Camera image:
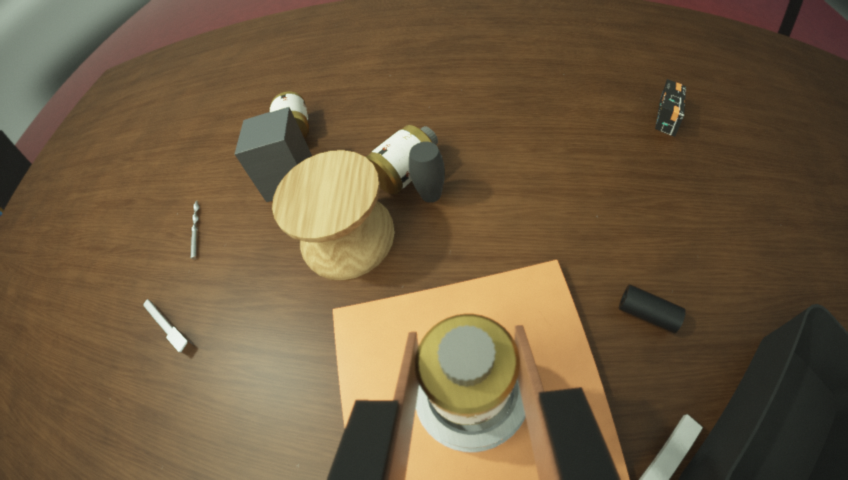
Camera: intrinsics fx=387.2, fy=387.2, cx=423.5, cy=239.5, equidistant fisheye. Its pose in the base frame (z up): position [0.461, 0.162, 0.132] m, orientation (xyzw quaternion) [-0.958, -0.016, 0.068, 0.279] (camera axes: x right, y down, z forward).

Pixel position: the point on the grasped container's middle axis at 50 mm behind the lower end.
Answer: (467, 361)
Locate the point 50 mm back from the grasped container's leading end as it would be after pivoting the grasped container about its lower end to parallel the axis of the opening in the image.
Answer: (467, 361)
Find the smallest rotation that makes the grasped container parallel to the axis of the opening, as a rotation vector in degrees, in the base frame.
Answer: [0, 0, 0]
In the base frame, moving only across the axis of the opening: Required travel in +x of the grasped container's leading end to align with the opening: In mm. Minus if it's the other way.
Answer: 1.6
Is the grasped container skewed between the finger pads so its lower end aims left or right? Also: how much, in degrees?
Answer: 0°
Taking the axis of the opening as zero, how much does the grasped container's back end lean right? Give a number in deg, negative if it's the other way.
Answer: 0
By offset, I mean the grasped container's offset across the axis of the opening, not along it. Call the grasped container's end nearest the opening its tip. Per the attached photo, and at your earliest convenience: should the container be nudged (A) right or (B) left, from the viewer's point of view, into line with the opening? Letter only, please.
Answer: A
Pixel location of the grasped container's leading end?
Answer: (469, 385)
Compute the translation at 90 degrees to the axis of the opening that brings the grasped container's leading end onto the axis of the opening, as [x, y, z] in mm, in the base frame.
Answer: [1.6, -0.4, 0.0]
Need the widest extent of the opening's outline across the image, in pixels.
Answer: 85 px
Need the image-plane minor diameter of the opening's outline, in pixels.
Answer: 80 px
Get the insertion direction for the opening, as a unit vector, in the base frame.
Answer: [0.00, 0.00, -1.00]
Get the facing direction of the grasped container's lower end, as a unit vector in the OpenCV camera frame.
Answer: [0.12, 0.54, 0.83]
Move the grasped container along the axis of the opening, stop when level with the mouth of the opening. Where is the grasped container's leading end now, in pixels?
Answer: (469, 388)
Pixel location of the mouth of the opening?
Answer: (472, 389)
